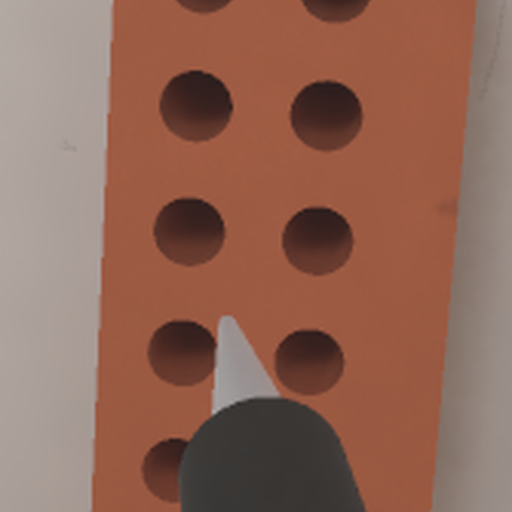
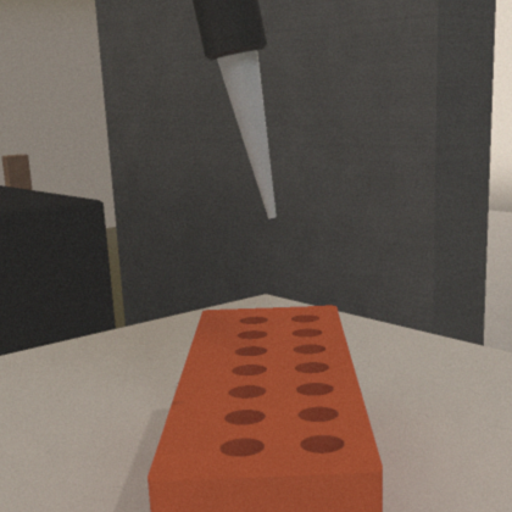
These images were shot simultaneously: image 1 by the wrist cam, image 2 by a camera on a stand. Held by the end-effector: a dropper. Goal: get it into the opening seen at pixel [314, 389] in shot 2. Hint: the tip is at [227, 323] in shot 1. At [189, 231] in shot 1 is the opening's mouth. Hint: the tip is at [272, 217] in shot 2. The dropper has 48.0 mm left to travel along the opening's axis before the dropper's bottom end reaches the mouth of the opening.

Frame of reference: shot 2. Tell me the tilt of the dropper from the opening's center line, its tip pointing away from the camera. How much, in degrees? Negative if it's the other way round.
+1

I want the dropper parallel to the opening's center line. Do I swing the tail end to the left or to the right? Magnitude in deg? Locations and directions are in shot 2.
right, 10°

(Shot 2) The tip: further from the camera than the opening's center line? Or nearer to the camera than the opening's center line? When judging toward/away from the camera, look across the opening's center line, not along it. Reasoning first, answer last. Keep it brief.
Shot 2: tip at [272, 217], opening at [314, 389]
Shot 1: tip at [227, 323], opening at [189, 231]
Let g be the gap along the axis, d the offset away from shot 2's camera, and s the offset to the right in shot 2
s ≈ -9.8 mm
In shot 2 it looks 43.6 mm out along the axis: 0.94 g + 0.34 d + 0.01 s = 43.6
In shot 1 it looks 8.0 mm out along the axis: 0.31 g + 0.91 d + 0.29 s = 8.0
Solving: g = 48.1 mm, d = -4.5 mm
Answer: nearer

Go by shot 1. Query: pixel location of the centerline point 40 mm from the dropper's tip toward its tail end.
[262, 472]

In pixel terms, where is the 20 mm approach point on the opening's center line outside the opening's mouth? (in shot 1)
[171, 274]

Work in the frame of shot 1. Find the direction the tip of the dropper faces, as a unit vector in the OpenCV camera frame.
[-0.17, -0.20, 0.96]

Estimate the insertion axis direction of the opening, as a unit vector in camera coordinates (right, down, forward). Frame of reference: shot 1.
[0.00, -0.20, 0.98]

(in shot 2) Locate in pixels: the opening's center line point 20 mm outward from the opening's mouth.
[313, 318]

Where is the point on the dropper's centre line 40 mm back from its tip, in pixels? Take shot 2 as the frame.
[236, 53]

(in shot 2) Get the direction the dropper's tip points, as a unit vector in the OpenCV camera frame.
[0.19, 0.93, 0.30]

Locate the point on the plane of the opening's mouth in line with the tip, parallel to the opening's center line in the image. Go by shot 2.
[279, 395]

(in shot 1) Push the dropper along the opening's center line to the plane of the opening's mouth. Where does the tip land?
[258, 209]
